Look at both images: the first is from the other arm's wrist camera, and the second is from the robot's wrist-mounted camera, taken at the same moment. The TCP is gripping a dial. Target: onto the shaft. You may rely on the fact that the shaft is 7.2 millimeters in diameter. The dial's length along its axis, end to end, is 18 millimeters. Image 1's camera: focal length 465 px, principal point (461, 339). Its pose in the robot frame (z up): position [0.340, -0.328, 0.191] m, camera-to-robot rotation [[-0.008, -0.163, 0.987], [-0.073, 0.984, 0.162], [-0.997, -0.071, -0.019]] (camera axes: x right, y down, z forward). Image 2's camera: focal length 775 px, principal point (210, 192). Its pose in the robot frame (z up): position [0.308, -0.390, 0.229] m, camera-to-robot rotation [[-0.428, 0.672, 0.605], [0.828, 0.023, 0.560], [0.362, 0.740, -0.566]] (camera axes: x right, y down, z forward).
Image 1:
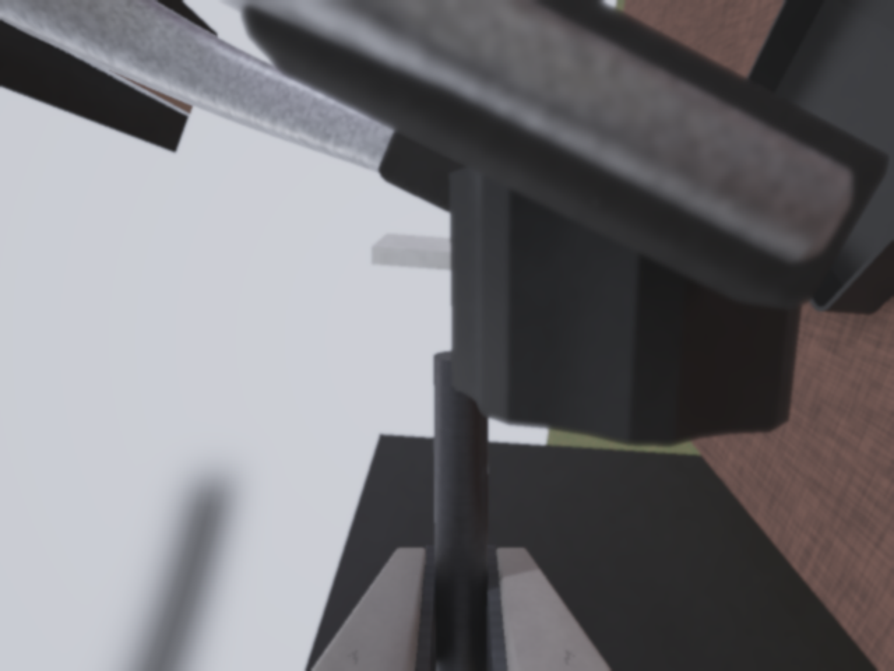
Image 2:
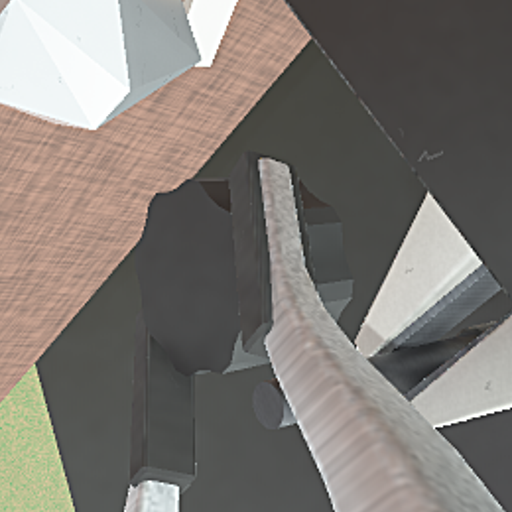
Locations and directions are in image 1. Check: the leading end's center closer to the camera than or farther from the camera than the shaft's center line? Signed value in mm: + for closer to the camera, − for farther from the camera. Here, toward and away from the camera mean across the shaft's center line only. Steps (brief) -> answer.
Image 1: leading end at (604, 388), shaft at (461, 355)
Image 2: leading end at (286, 265), shaft at (267, 405)
Let g be the gap along the axis, d the offset away from image 1's camera, and s the offset to the right in image 1
s ≈ 14.6 mm
In image 1 it looks -2.8 mm out along the axis: 0.98 g + 0.2 d - 0.03 s = -2.8
In image 2 it looks -7.7 mm out along the axis: 0.78 g + 0.61 d + 0.14 s = -7.7
Solving: g = 1.1 mm, d = -17.4 mm
So: 17.4
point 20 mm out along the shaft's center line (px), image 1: (461, 190)
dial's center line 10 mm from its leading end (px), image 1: (610, 270)
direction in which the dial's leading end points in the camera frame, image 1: [0.01, 0.99, 0.16]
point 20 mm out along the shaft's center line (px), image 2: (157, 434)
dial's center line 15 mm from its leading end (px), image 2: (203, 276)
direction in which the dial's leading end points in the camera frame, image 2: [0.80, -0.04, 0.60]
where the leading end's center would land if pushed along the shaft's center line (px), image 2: (291, 265)
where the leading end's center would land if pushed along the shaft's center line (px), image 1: (604, 399)

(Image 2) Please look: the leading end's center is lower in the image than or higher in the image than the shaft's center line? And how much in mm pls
higher, 19.4 mm

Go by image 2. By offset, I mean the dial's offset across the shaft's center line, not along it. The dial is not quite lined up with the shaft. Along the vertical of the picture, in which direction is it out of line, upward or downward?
Upward
